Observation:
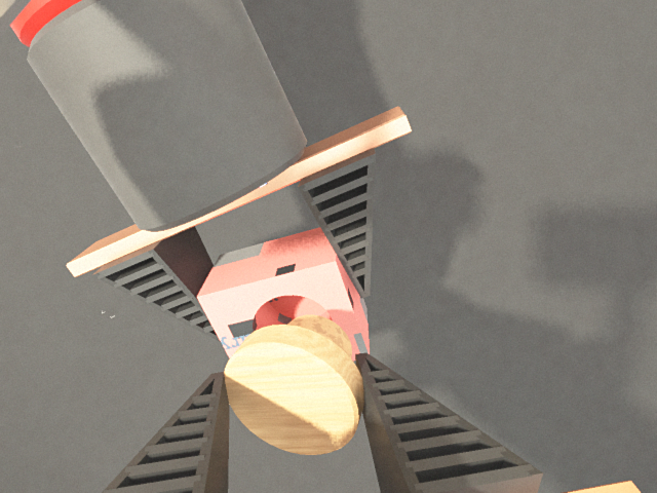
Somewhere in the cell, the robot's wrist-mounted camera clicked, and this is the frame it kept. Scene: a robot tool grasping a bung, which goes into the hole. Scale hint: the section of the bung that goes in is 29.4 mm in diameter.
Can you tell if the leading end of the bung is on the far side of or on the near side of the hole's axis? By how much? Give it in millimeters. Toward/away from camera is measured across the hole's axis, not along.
6.5 mm to the near side

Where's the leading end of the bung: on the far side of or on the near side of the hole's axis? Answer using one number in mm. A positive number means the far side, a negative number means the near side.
-6.5

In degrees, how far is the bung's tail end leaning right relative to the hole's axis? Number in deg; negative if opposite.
-15

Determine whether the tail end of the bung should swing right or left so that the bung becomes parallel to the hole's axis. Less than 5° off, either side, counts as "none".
Right

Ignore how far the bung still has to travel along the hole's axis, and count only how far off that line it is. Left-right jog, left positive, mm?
9.2 mm

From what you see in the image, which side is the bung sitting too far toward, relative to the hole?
The right

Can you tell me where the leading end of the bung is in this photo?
(317, 344)

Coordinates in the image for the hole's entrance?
(293, 329)

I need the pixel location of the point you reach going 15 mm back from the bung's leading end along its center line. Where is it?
(302, 375)

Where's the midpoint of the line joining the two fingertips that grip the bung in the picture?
(292, 377)

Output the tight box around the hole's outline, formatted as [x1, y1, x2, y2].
[252, 295, 334, 360]

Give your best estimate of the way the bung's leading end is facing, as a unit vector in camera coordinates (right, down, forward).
[0.29, -0.42, 0.86]

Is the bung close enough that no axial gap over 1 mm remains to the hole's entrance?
No

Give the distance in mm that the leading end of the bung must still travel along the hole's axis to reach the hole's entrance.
14.3 mm

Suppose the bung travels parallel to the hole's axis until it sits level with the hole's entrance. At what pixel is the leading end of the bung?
(320, 318)

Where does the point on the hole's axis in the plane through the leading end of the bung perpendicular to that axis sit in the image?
(288, 355)

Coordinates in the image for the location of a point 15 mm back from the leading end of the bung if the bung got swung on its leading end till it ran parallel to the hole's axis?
(314, 377)
